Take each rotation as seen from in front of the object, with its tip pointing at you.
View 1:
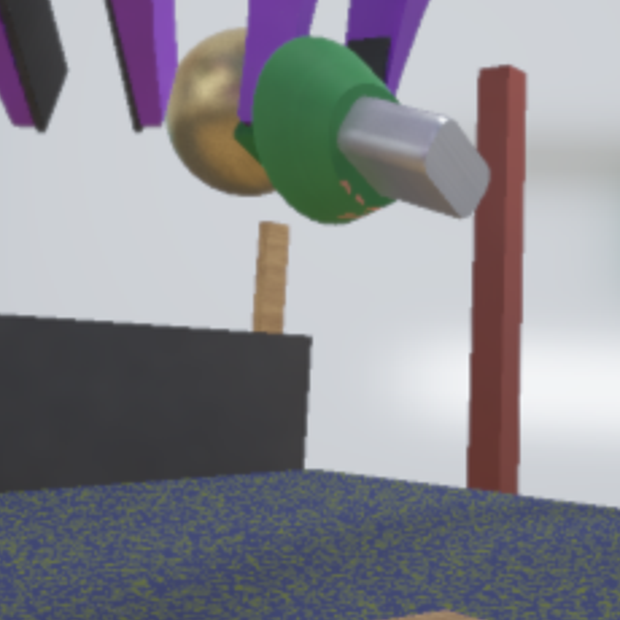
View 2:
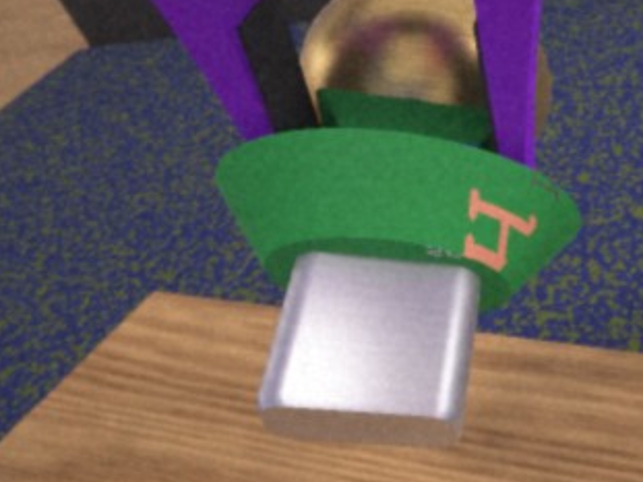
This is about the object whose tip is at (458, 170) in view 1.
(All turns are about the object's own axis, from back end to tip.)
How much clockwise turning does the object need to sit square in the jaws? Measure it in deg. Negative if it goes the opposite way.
-12
